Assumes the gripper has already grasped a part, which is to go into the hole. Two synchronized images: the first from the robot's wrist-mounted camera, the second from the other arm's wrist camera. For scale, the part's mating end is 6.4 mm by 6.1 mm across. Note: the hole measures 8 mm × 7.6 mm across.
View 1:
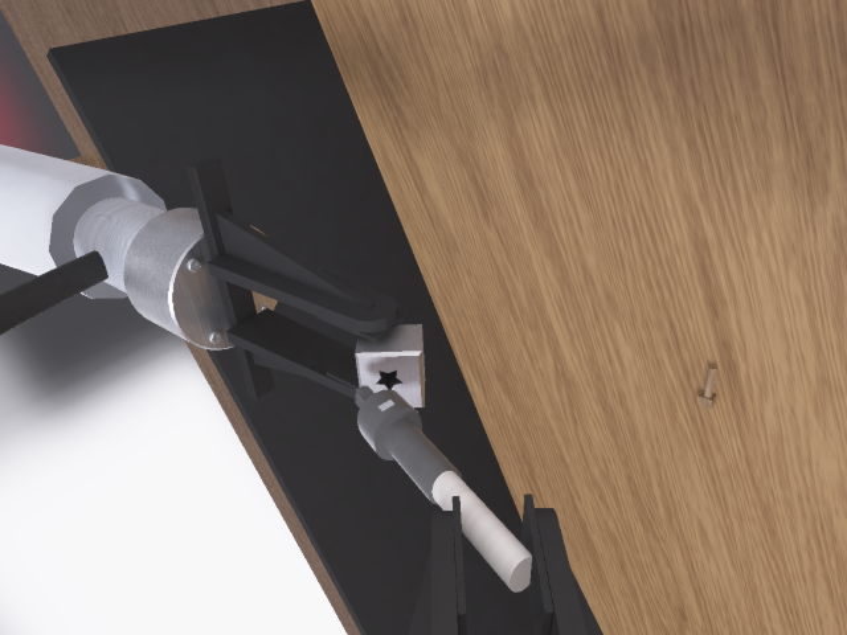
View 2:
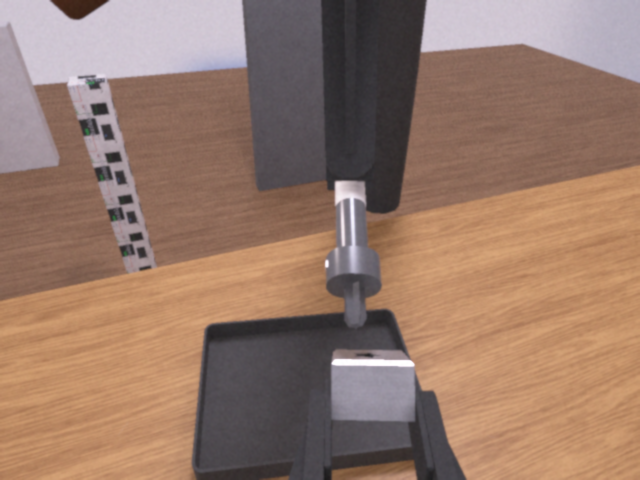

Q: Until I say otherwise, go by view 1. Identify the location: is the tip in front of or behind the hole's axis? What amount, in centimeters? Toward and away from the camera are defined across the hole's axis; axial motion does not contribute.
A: 0.21 cm in front

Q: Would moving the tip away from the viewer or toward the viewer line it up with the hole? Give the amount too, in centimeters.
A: 0.21 cm away

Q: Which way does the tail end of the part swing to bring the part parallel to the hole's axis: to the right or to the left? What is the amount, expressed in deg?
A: 32.1 degrees left

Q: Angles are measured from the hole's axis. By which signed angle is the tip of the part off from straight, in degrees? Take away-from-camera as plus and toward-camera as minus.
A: +7.8°

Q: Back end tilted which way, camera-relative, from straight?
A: Toward the camera.
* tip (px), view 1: (360, 391)
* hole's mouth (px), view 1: (388, 379)
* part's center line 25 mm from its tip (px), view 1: (402, 438)
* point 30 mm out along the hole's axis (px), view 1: (382, 448)
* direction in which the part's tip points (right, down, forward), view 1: [-0.54, -0.42, 0.73]
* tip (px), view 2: (355, 325)
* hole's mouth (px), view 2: (366, 355)
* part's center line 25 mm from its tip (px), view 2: (352, 255)
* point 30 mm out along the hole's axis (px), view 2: (366, 255)
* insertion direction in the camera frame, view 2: [-0.01, 1.00, -0.09]
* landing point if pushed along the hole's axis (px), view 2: (355, 359)
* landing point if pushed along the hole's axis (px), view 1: (363, 371)

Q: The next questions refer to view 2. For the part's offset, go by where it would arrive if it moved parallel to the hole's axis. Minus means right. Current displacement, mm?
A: 3.2 mm

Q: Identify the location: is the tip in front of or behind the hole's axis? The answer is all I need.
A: in front

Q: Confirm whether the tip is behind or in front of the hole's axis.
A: in front
